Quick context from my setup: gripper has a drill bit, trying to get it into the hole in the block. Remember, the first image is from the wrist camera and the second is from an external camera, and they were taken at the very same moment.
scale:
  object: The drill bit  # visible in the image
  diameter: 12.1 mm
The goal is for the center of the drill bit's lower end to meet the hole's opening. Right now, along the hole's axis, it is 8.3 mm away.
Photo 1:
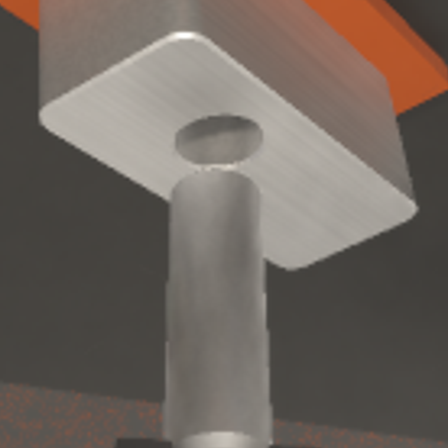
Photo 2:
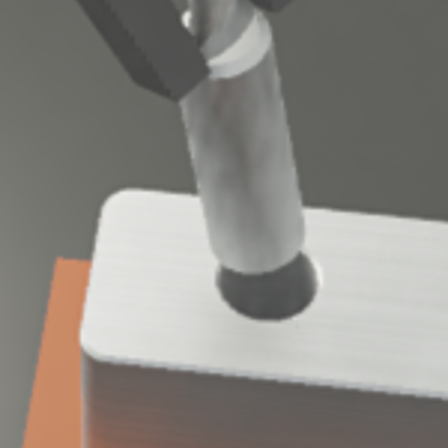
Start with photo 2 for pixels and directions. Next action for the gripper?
Tilt the drill bit's tail end 7.8° right, pivoting on its leading end. Shift the drill bit 1.5 mm right. Then guide it straight in.
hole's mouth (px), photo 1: (219, 144)
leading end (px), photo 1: (215, 191)
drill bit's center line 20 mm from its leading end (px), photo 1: (216, 316)
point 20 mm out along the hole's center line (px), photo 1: (234, 268)
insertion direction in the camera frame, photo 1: [-0.15, -0.81, 0.57]
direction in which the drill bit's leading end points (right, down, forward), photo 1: [-0.07, -0.75, 0.66]
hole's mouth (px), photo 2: (269, 278)
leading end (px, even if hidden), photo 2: (258, 240)
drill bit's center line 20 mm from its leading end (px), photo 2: (238, 138)
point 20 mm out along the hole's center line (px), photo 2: (272, 179)
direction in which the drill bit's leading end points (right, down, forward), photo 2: [0.13, 0.67, 0.73]
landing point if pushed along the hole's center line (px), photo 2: (257, 281)
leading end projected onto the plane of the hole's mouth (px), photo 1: (210, 141)
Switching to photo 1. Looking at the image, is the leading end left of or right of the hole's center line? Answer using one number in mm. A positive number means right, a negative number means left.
-1.3
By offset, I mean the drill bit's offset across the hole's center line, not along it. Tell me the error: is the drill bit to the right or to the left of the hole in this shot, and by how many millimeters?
To the left, 1.3 millimeters
